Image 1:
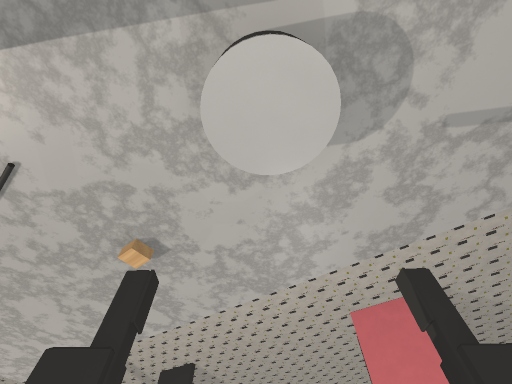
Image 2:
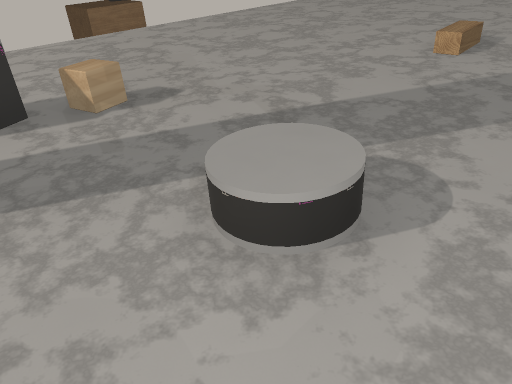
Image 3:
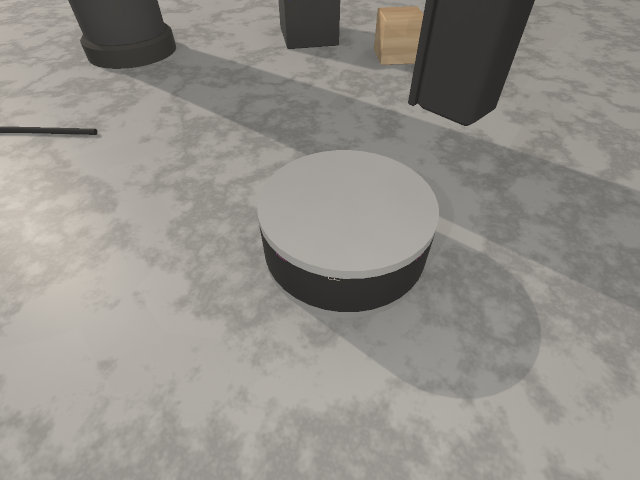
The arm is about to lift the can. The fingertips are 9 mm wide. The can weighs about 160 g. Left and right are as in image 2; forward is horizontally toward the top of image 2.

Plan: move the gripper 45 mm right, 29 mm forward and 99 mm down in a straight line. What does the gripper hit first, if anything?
The can
